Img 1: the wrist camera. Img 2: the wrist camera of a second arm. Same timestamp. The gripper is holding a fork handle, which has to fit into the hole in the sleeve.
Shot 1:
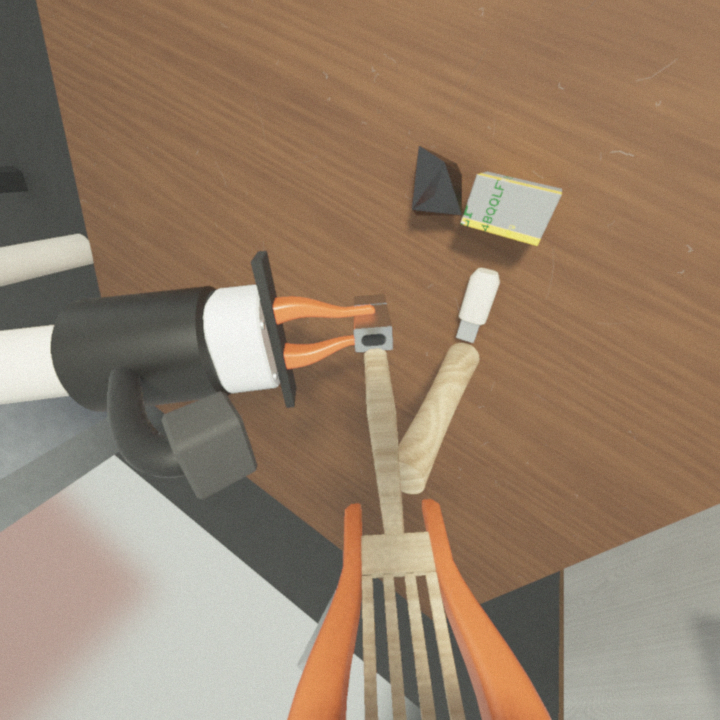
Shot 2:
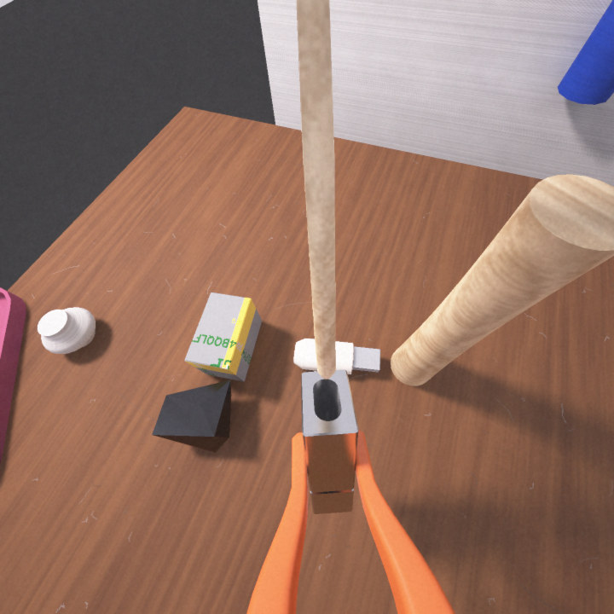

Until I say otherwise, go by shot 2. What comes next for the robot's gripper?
It's lined up and straight, so guide it straight in.
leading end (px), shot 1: [374, 351]
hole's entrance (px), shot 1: [373, 340]
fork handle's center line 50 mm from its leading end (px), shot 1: [381, 408]
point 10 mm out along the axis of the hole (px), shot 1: [374, 348]
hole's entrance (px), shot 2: [326, 398]
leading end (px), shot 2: [325, 368]
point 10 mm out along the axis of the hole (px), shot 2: [325, 376]
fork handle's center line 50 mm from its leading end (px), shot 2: [318, 170]
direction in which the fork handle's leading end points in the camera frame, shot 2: [0.06, 0.81, 0.58]
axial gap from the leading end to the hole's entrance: 13 mm
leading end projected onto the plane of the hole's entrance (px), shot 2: [326, 398]
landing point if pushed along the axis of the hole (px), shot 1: [373, 340]
